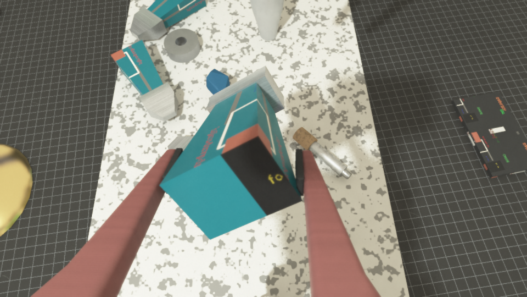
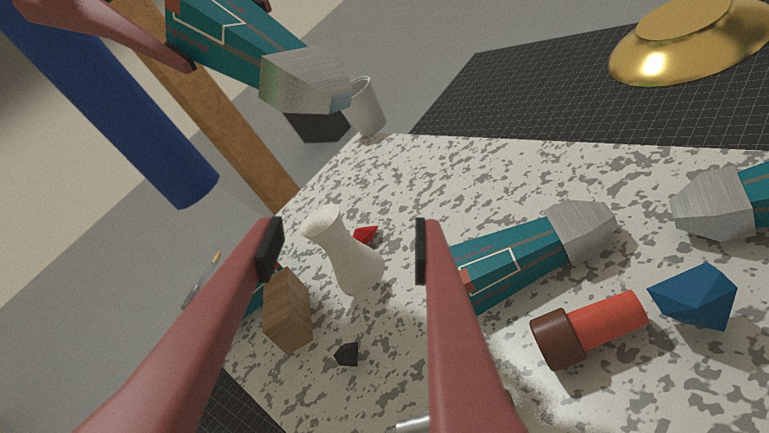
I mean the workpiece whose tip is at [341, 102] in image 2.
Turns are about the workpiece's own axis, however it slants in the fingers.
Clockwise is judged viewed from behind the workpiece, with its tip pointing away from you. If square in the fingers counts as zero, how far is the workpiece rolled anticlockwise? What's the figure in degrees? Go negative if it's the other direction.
29
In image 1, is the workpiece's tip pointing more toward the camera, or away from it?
Away
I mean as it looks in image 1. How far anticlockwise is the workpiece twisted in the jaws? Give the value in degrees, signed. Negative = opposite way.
29
